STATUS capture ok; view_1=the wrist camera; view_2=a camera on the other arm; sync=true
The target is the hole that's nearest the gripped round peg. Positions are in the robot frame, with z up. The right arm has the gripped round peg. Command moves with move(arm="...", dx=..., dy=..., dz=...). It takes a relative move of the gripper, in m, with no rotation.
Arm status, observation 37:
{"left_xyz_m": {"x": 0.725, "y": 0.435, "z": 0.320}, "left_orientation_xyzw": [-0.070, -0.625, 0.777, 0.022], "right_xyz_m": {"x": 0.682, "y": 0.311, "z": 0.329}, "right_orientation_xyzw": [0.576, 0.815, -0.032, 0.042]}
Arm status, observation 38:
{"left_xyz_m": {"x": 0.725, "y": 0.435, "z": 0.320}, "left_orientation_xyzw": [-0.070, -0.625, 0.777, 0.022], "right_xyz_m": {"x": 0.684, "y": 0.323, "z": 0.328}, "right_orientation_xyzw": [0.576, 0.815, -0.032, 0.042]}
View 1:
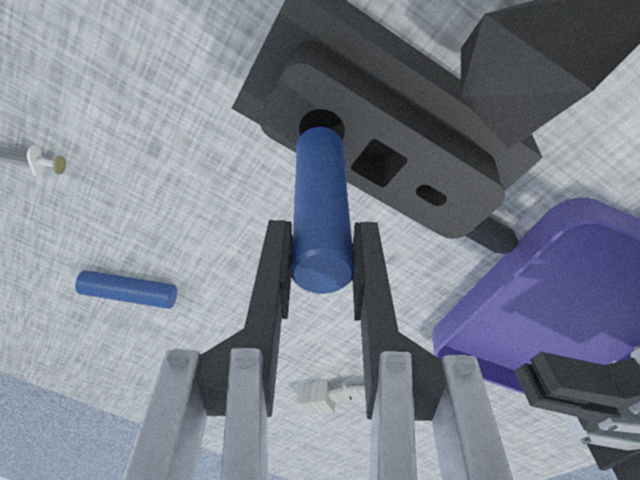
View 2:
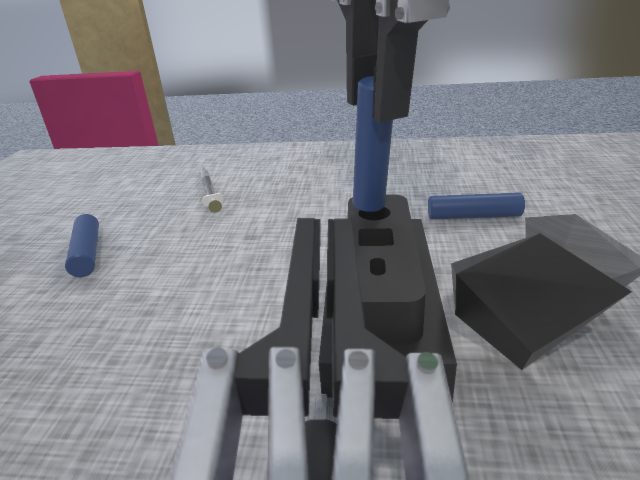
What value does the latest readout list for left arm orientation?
[-0.070, -0.625, 0.777, 0.022]
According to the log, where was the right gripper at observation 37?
{"x": 0.682, "y": 0.311, "z": 0.329}
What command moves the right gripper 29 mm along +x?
move(arm="right", dx=0.029, dy=0.000, dz=0.000)
